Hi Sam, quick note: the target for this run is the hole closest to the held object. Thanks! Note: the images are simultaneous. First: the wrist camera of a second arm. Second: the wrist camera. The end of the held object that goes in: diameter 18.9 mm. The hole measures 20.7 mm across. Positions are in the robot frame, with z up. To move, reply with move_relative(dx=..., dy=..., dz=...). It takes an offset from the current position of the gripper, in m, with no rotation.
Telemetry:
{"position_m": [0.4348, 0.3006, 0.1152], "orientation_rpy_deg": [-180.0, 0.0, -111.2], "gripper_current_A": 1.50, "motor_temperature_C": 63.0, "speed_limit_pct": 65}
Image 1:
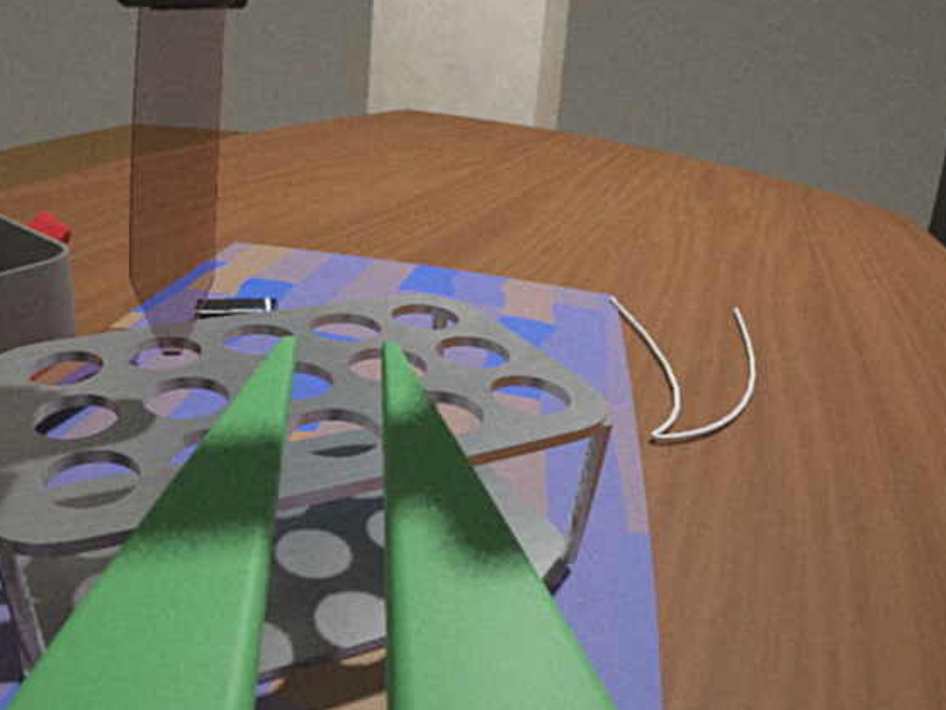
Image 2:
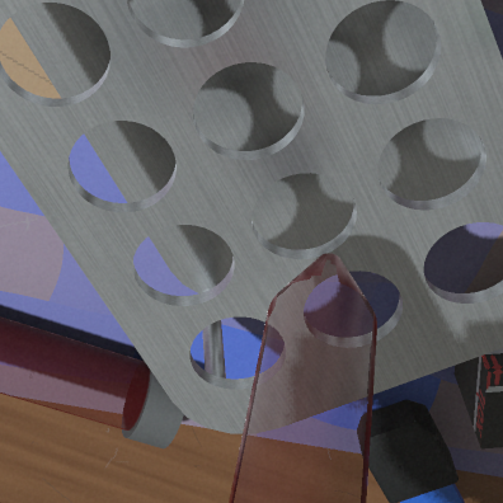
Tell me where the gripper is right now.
[0.4348, 0.3006, 0.1152]

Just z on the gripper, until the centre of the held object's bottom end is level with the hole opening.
move_relative(dx=0.0000, dy=0.0000, dz=-0.0125)
